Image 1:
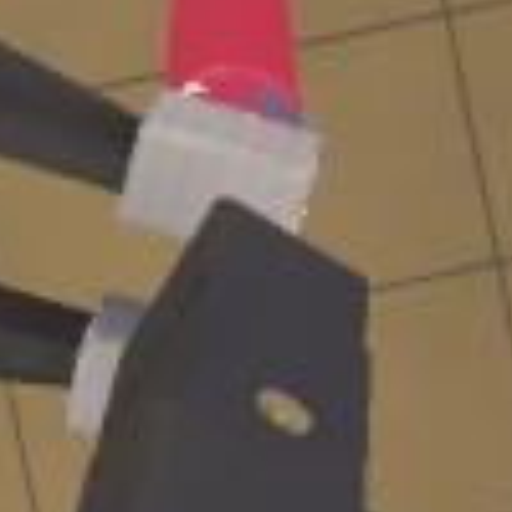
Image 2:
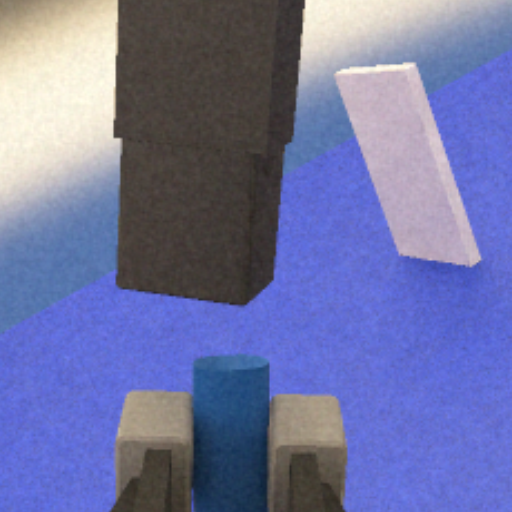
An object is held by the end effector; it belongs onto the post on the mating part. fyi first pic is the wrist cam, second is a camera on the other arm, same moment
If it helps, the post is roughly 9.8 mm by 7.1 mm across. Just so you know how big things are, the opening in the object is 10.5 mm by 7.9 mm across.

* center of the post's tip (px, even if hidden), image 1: (236, 335)
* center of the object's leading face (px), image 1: (243, 322)
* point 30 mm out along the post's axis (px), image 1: (239, 459)
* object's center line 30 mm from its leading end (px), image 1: (218, 474)
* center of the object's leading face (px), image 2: (196, 284)
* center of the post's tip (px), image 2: (230, 362)
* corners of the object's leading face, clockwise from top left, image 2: (113, 288), (151, 264), (275, 281), (246, 307)
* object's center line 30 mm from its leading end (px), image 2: (212, 28)
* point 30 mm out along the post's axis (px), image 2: (230, 117)
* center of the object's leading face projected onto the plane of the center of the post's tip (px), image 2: (197, 363)
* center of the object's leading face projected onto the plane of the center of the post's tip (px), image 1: (242, 285)
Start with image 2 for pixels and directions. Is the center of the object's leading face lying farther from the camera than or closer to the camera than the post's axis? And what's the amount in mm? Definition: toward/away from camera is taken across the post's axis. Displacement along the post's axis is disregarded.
closer, 1 mm
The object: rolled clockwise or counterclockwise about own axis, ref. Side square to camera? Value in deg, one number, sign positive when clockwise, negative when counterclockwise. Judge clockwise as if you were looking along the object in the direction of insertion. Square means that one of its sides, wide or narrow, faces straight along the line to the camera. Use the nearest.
17
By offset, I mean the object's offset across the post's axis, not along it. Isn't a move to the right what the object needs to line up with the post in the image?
Yes
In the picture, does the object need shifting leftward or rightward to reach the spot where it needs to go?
It needs shifting rightward.
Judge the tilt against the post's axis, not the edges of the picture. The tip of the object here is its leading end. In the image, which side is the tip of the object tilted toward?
Left
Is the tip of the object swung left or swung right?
It's swung left.
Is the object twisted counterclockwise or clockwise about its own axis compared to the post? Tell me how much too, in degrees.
clockwise, 29 deg
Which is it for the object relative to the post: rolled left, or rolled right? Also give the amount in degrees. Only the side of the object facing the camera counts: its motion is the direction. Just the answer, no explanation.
left, 29 deg
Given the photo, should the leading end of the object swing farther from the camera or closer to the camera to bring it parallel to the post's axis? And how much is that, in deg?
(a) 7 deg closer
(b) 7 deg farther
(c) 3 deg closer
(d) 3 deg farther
c
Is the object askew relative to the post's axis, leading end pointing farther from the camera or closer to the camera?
farther
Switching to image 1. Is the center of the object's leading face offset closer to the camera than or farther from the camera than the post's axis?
closer
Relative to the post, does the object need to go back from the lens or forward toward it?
Back from the lens, 4 mm.
